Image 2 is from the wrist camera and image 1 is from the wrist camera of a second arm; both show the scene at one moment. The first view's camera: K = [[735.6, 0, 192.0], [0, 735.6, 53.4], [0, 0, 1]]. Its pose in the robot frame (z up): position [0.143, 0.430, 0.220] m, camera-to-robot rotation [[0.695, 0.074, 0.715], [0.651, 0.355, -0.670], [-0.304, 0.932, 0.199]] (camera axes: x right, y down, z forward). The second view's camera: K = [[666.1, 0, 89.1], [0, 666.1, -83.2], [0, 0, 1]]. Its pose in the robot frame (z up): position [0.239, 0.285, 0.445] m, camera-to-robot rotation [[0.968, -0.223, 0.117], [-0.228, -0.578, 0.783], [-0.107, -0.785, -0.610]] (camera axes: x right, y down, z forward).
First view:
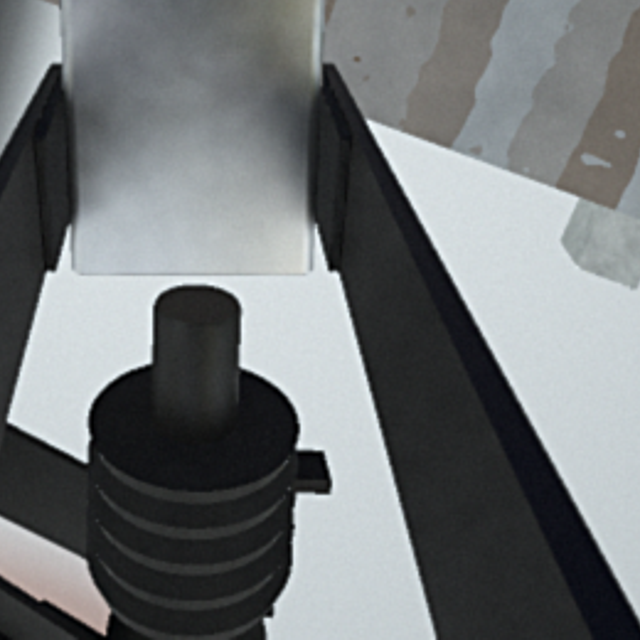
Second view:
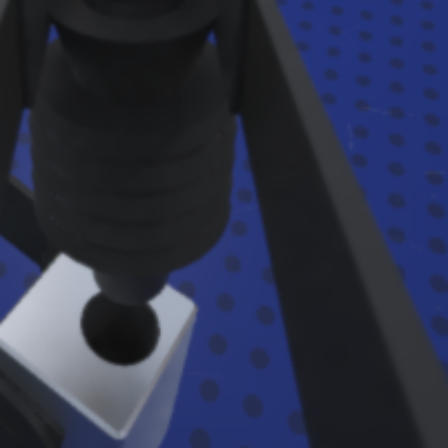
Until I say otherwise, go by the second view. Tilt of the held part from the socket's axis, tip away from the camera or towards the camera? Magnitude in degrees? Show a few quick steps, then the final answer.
Tip at [130, 272]
50 mm back along its center line: [132, 85]
If it were straight, that would be at [163, 93]
The difference has a component of 2.4 px away from the camera
At about 3.28 px/mm, that's 2.4 / 3.28 = 0.7 mm
Its tail end leans asin(0.7 / 50) = 1° that way, so its tip points towards the camera
Answer: Towards, 1°
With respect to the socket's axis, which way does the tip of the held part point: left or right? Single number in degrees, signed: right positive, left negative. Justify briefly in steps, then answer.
Tip at [130, 272]
50 mm back along its center line: [132, 85]
If it were straight, that would be at [163, 93]
The difference has a component of 32.1 px left
At about 5.23 px/mm, that's 32.1 / 5.23 = 6.1 mm
Its tail end leans asin(6.1 / 50) = 7° that way, so its tip points right
Answer: 7
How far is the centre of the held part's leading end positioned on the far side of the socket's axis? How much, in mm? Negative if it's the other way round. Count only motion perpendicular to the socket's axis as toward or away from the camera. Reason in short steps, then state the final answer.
The second view: tip at [130, 272], socket at [120, 324]
The first view: tip at [197, 302], socket at [202, 210]
Let g be the gap along the axis, d the offset away from the second view's camera, and s the offset to the right in the second view
s ≈ 0.2 mm
In the second view it looks 10.4 mm out along the axis: 0.57 g + 0.82 d = 10.4
In the first view it looks 17.1 mm out along the axis: 0.9 g + 0.16 d - 0.42 s = 17.1
Solving: g = 19.2 mm, d = -0.7 mm
Answer: -0.7
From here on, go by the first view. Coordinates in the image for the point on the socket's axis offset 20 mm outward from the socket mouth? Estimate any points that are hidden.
[201, 307]
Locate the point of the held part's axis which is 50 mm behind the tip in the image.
[189, 539]
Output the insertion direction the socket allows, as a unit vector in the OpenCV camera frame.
[0.00, -0.97, -0.25]
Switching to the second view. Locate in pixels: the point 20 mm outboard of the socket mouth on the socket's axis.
[130, 266]
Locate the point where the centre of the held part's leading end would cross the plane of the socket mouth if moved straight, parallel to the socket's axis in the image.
[120, 328]
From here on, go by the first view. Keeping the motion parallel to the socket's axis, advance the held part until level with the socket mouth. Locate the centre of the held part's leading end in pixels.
[197, 209]
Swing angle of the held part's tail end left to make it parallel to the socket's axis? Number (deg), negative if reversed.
-2
